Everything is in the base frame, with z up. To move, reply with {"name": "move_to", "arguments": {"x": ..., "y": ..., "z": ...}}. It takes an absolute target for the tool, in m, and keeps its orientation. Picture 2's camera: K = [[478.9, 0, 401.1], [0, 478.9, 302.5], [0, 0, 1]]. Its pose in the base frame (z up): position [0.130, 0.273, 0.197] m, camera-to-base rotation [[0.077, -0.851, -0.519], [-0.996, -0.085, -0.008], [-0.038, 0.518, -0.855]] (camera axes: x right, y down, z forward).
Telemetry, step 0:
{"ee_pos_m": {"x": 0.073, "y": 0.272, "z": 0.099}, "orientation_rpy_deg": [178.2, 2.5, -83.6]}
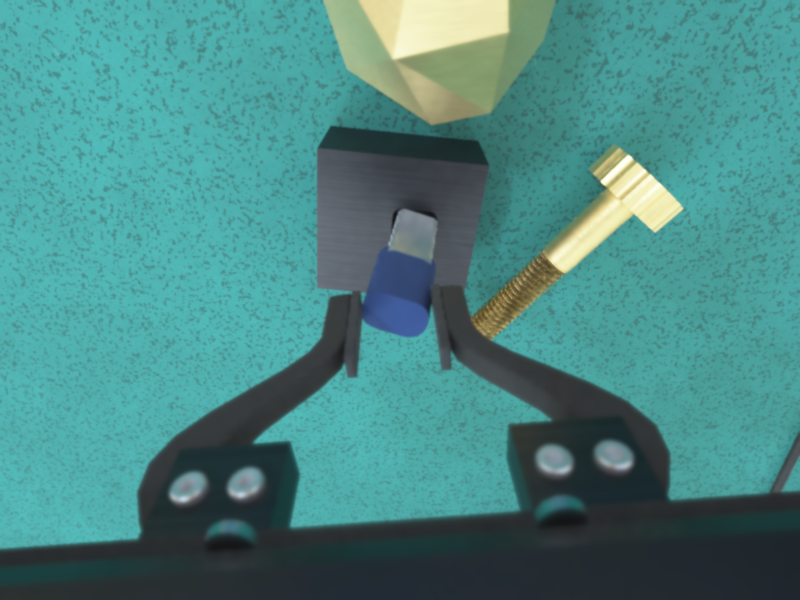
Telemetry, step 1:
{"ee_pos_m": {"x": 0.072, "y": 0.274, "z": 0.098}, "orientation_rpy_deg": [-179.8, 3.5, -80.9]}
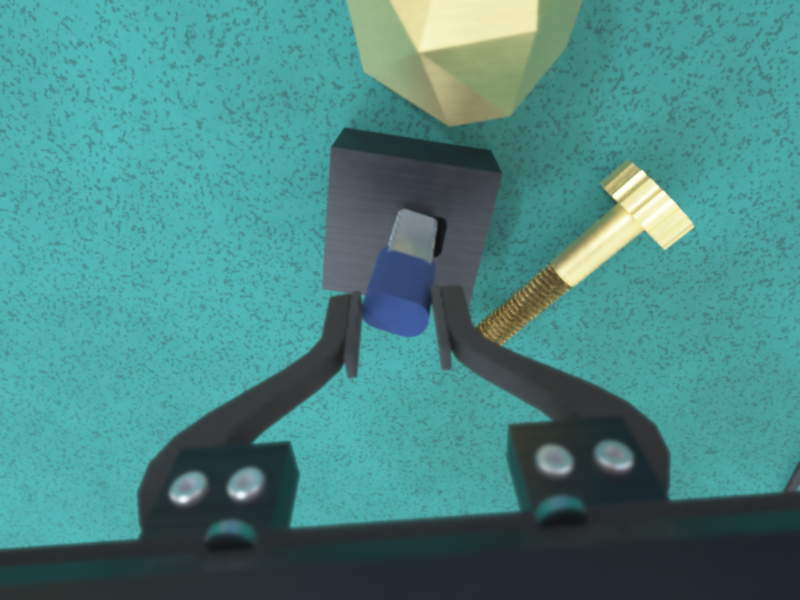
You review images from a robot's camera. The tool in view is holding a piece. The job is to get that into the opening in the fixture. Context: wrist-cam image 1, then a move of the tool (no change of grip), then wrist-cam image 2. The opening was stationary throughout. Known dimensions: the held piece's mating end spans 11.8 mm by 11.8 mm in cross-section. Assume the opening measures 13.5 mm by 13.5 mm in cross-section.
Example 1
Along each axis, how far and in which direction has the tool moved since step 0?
{"x": -0.001, "y": 0.002, "z": -0.001}
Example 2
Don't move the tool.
{"name": "move_to", "arguments": {"x": 0.072, "y": 0.274, "z": 0.098}}
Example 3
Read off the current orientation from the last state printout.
[-179.8, 3.5, -80.9]
